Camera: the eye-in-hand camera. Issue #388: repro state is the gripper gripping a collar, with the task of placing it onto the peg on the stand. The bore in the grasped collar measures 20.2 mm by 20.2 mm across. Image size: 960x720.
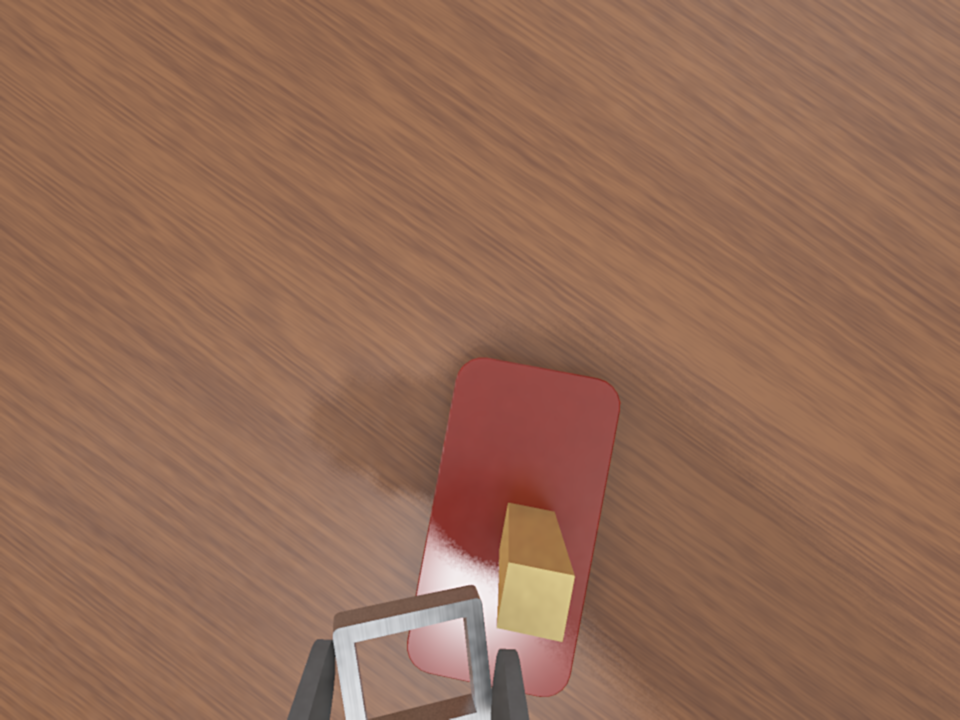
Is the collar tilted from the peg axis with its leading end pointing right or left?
left
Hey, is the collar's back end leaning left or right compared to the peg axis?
right
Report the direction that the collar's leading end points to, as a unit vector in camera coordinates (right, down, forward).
[-0.22, -0.17, 0.96]
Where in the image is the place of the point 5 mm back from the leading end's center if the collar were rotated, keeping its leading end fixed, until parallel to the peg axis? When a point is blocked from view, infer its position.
[410, 674]
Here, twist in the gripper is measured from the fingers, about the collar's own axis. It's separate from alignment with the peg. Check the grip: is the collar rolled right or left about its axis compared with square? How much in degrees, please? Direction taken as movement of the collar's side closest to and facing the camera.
11° left
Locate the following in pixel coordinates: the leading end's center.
[414, 660]
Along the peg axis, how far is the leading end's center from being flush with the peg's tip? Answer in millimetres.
11.6 mm
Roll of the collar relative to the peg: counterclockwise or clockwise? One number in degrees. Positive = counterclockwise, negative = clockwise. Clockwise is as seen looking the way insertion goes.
+17
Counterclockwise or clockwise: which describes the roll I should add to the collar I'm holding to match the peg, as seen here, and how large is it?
Clockwise, 17°.
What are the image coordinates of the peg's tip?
[535, 602]
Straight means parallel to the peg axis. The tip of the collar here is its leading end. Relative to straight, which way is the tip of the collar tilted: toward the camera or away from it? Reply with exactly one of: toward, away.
toward
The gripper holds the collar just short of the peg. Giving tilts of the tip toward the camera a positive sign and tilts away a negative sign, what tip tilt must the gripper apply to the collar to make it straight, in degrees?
-9°
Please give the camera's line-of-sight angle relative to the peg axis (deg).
22
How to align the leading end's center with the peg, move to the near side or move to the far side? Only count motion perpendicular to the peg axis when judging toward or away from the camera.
near side
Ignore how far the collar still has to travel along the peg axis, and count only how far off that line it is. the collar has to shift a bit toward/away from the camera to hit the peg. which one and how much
toward, 9.4 mm
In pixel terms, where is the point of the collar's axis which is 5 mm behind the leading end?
[417, 678]
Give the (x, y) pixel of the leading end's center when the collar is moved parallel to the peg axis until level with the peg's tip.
[423, 632]
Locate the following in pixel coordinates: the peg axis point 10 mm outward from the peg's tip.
[537, 623]
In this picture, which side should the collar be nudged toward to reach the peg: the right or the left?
It should be nudged toward the right.
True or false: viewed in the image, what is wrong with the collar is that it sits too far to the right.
False
